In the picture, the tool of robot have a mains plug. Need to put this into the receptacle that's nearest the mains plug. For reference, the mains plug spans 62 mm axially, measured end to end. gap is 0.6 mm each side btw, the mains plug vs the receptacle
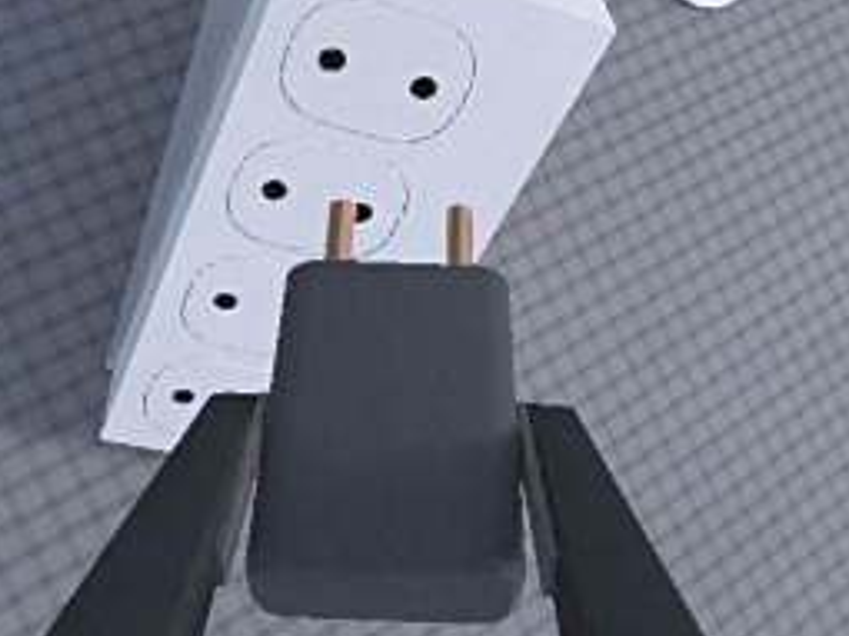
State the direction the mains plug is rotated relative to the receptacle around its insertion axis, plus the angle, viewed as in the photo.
counterclockwise, 21°

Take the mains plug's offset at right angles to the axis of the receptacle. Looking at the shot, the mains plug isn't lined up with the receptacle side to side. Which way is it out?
Right

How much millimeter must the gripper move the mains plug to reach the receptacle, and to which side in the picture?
1.4 mm to the left

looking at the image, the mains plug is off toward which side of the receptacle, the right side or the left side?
the right side

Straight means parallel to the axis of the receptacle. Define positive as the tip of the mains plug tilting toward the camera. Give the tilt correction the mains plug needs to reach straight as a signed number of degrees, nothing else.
-7

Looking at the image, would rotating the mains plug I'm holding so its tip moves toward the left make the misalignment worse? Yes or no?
No

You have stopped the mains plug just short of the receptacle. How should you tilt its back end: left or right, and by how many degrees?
Right, 7°

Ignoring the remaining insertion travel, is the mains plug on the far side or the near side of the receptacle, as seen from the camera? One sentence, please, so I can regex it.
It is on the far side.

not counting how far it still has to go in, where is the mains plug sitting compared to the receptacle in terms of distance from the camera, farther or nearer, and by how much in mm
farther, 2.4 mm

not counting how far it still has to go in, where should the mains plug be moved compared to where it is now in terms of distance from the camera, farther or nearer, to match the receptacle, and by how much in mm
nearer, 2.4 mm
